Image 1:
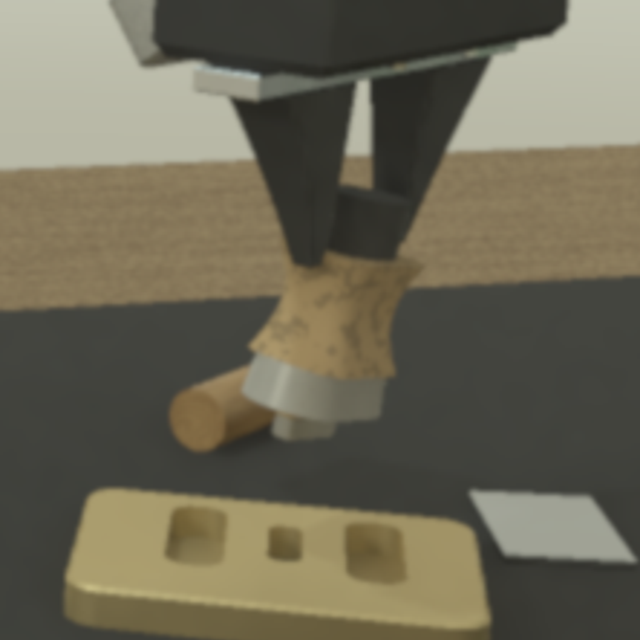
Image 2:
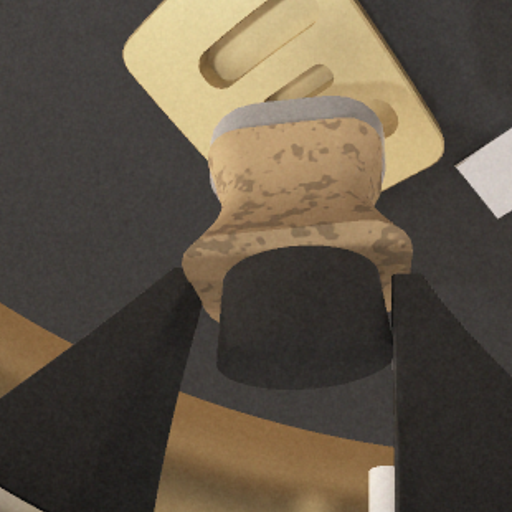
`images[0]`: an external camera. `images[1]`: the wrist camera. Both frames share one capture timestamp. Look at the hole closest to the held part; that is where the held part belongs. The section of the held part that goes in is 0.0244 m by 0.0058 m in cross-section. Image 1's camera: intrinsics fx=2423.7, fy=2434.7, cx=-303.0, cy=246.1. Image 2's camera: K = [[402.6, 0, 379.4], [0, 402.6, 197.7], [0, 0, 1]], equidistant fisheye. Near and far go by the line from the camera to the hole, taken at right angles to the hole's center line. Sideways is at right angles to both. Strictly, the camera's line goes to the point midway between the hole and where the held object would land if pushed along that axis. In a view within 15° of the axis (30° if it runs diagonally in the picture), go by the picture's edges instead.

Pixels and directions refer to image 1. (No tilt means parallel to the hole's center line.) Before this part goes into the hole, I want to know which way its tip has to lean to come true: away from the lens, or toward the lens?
Away from the lens

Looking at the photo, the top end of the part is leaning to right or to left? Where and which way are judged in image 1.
right

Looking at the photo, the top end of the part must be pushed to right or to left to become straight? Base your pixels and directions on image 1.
left

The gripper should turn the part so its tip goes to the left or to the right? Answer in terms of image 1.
So the tip goes to the right.

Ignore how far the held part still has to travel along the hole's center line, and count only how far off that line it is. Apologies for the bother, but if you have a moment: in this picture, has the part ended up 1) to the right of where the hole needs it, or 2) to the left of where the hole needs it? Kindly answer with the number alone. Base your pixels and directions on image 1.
1

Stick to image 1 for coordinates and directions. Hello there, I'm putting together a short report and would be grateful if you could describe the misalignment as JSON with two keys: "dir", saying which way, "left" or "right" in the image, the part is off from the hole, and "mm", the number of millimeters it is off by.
{"dir": "right", "mm": 2.3}

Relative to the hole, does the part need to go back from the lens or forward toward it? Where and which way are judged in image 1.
Forward toward the lens, 4.8 mm.

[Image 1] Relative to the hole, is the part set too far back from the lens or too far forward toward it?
Too far back from the lens, 4.8 mm.

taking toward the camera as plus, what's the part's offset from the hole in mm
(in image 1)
-4.8 mm
